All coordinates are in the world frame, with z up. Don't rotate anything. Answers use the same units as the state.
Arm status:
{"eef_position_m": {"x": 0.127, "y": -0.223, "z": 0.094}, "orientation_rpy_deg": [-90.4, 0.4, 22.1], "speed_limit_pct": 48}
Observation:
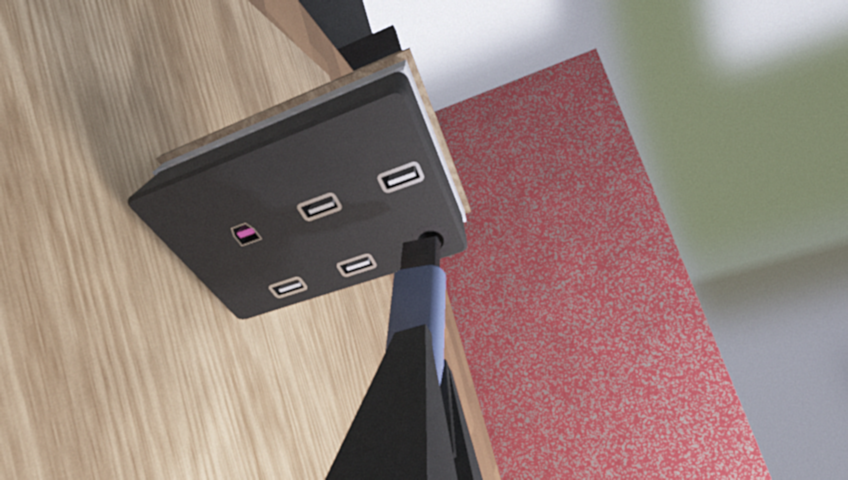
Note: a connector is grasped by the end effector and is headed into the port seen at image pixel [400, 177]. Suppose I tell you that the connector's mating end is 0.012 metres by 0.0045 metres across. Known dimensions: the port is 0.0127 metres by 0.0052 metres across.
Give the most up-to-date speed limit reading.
48%
